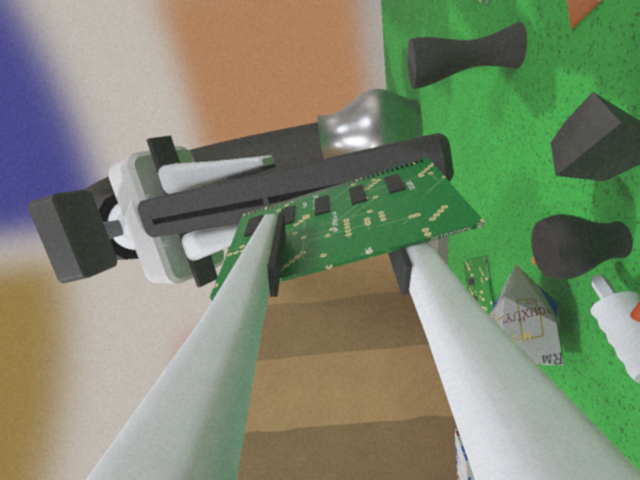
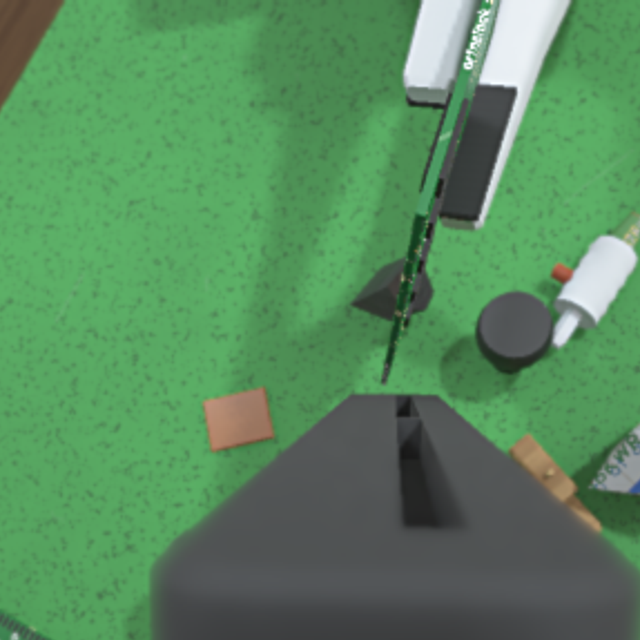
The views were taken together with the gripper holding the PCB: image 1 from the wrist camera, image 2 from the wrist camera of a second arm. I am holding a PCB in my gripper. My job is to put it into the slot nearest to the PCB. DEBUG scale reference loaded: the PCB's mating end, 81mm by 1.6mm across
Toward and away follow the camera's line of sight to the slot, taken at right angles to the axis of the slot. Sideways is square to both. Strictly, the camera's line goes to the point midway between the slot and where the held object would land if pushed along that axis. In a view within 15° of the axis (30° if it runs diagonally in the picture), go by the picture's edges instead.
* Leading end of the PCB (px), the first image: [332, 188]
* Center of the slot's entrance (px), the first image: [342, 187]
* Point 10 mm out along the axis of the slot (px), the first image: [334, 190]
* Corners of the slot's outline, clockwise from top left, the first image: [267, 197], [433, 165], [435, 174], [269, 204]
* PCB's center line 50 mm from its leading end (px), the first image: [338, 247]
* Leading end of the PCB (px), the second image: [397, 320]
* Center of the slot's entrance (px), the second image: [405, 403]
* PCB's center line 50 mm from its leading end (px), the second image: [465, 102]
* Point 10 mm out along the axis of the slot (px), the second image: [406, 352]
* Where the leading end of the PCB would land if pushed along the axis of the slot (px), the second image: [395, 402]
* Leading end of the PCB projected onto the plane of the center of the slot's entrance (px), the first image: [346, 181]
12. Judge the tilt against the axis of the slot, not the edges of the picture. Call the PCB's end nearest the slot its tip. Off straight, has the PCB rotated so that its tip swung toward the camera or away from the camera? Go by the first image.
Away from the camera
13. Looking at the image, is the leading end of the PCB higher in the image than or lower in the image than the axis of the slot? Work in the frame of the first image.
Higher
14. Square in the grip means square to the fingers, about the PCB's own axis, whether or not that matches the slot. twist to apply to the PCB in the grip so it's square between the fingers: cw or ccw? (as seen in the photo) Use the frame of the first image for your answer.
cw
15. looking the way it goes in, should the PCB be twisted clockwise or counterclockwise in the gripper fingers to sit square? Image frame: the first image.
clockwise
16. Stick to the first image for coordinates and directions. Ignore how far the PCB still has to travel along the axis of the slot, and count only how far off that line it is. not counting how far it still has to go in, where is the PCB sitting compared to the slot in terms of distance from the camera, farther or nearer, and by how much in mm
nearer, 2.7 mm
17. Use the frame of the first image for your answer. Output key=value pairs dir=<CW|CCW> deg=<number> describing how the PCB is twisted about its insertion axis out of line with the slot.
dir=CCW deg=2
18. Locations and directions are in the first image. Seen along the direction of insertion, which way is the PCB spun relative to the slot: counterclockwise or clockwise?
It's spun counterclockwise.
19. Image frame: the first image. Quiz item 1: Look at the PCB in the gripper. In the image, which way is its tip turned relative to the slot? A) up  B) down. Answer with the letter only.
A
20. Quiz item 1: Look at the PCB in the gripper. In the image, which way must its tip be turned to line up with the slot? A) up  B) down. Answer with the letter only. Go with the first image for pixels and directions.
B
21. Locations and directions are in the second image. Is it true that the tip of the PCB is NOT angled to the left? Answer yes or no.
no
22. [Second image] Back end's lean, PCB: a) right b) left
a
